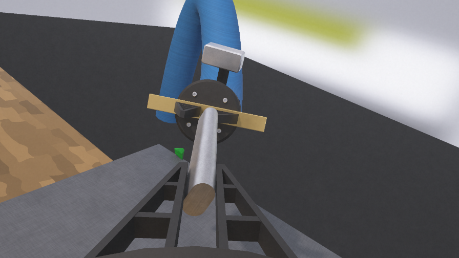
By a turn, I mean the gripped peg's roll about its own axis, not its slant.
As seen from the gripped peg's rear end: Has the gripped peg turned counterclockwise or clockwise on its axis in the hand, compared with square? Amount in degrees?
clockwise, 27 deg
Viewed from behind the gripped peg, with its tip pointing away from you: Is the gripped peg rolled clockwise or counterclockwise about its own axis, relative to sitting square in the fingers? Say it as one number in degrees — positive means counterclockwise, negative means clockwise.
-27
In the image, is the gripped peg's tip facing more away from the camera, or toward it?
away
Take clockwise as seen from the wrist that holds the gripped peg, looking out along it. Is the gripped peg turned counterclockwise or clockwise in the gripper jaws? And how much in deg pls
clockwise, 27 deg
